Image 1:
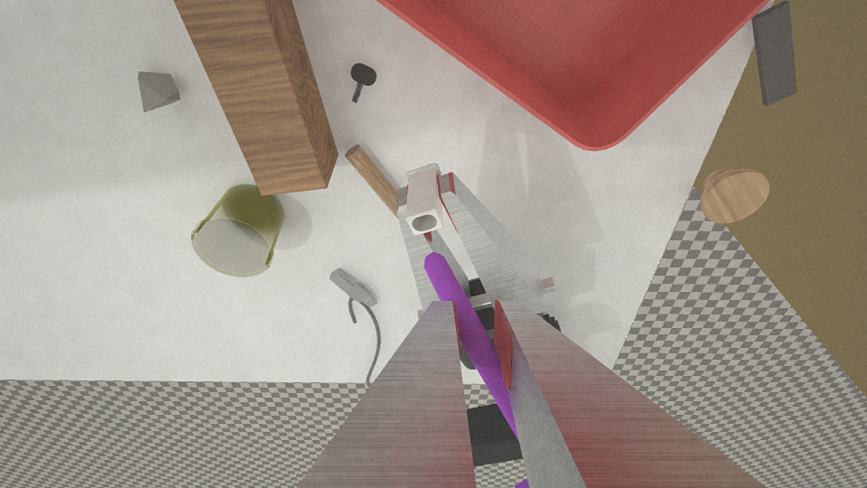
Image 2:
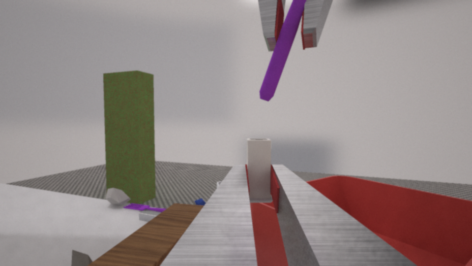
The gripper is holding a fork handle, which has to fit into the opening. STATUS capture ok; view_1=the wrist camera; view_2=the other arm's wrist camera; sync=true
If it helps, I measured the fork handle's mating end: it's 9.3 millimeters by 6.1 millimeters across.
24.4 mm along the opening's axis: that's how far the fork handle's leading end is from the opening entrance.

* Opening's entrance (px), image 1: (424,223)
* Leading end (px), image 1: (431,256)
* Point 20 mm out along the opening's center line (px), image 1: (423,252)
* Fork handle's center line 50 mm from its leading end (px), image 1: (482,354)
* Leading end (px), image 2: (264,100)
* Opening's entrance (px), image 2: (258,139)
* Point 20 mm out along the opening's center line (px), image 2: (258,107)
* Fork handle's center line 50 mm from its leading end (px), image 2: (293,18)
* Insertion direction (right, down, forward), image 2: [0.00, 1.00, 0.07]
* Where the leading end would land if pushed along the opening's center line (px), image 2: (263,139)
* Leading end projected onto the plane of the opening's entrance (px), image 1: (431,220)
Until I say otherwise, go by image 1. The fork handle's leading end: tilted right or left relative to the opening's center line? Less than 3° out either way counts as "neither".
Left
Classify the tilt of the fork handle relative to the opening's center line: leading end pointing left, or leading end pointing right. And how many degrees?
Left, 20°
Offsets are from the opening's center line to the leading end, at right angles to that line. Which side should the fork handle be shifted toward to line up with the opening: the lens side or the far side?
the far side
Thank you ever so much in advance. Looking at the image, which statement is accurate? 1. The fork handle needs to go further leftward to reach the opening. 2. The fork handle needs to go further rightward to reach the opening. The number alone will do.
1
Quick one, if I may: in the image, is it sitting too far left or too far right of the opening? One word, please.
right
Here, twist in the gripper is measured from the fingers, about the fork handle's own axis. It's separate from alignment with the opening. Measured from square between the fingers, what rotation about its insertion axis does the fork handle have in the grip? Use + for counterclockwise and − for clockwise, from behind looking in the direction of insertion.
25°
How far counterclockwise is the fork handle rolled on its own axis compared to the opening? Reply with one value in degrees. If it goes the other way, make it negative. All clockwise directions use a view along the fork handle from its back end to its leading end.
+5
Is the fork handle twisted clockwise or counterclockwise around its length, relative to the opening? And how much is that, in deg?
Counterclockwise, 5°
